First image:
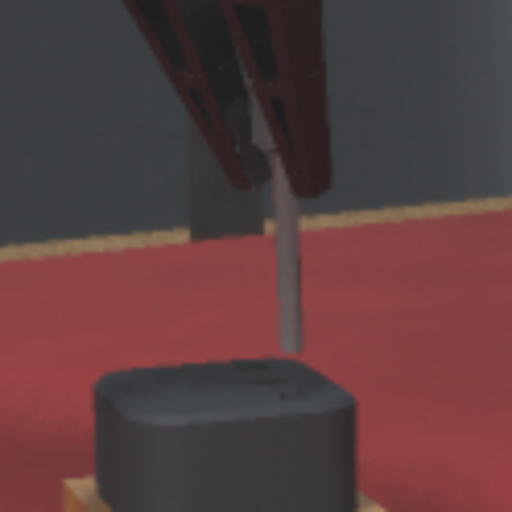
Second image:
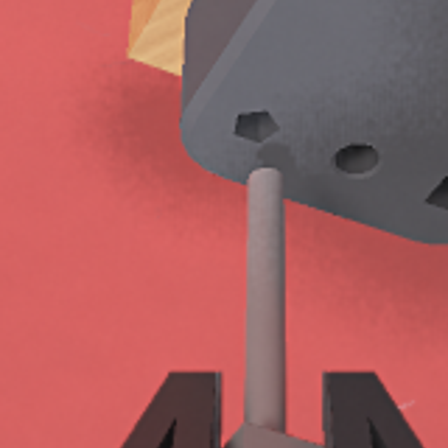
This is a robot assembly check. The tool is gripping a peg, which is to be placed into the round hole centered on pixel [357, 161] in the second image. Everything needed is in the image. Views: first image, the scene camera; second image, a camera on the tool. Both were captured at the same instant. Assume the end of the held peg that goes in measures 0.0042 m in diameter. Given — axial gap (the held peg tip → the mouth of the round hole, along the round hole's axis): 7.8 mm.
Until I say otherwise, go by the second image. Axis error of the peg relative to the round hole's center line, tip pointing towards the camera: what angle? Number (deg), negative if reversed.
-3
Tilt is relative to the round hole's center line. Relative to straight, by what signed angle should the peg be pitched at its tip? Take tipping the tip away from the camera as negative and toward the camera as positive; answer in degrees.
+3°
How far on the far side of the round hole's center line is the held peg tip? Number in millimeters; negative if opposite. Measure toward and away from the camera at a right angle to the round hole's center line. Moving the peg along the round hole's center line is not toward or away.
-6.2
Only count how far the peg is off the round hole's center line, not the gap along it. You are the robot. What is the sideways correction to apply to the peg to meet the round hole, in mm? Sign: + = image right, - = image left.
+10.9 mm
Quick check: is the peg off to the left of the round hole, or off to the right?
It's off to the left.
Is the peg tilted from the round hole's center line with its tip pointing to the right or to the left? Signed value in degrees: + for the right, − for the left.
1
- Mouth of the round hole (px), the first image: [272, 381]
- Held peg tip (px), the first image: [292, 351]
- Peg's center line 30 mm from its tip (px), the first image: [285, 182]
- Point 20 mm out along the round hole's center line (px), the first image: [270, 272]
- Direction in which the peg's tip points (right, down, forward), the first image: [0.00, 0.98, 0.18]
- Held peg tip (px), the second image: [266, 179]
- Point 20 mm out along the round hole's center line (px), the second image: [368, 294]
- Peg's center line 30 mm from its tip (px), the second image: [265, 399]
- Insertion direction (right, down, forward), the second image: [-0.02, -0.67, 0.74]
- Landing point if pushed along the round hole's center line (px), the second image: [265, 131]
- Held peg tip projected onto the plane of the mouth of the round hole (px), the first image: [292, 394]
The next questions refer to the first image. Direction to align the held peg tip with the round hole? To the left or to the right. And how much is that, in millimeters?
Left, 3.5 mm
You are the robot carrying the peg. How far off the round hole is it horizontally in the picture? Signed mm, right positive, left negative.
+3.5 mm
